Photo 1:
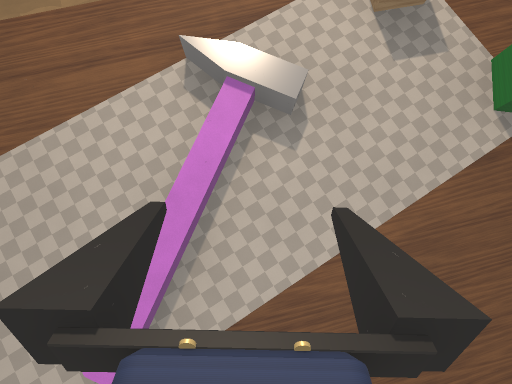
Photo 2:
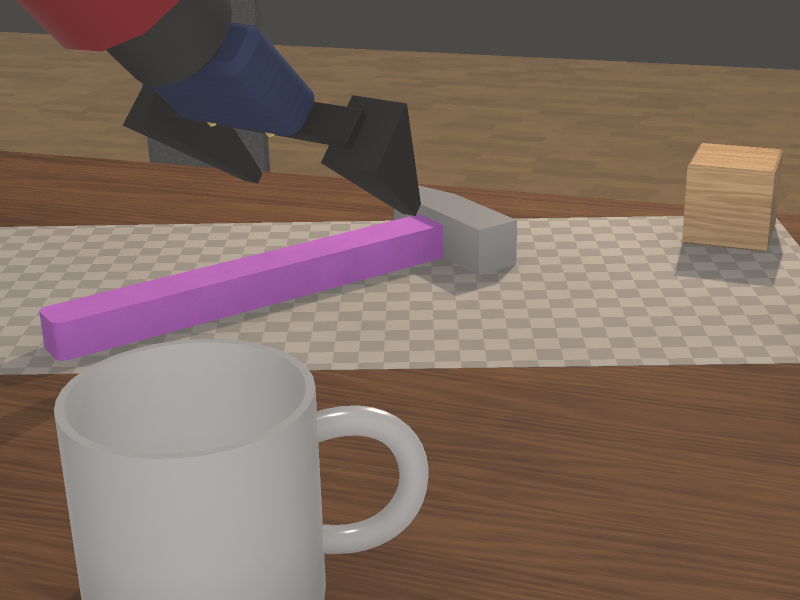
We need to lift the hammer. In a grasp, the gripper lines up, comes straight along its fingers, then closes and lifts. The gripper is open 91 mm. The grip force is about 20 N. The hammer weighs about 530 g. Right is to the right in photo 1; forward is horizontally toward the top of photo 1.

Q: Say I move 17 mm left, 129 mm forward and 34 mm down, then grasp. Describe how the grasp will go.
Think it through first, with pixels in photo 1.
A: Open fingertips: (166, 41) and (287, 46)
Their height above the table: 35 mm
Way in: clear.
Between the pads: nothing. They close 8 mm to the side of it.
Answer: The fingers miss it, and close on air.

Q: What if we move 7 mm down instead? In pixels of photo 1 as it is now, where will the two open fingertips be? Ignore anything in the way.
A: (169, 207) and (328, 212)

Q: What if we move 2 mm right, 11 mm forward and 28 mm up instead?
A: (154, 173) and (354, 180)

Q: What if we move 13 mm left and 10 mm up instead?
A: (134, 203) and (312, 208)

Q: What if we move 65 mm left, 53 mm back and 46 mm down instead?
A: (83, 293) and (220, 297)

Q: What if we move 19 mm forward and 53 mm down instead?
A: (188, 190) and (309, 194)

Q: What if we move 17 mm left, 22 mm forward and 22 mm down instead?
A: (151, 175) and (293, 180)

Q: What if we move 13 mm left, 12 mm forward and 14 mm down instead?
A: (151, 189) and (302, 193)
